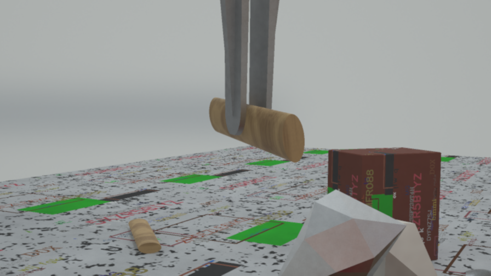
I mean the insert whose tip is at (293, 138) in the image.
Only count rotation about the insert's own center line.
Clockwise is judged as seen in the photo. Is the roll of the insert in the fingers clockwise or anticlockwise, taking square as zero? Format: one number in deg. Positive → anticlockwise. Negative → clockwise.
9
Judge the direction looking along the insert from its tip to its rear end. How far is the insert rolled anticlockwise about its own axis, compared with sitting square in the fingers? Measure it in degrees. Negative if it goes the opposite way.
9
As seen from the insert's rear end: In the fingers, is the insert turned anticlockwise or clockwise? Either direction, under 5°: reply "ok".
clockwise
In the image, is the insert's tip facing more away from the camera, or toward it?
toward
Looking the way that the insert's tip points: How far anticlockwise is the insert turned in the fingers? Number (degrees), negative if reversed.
-9
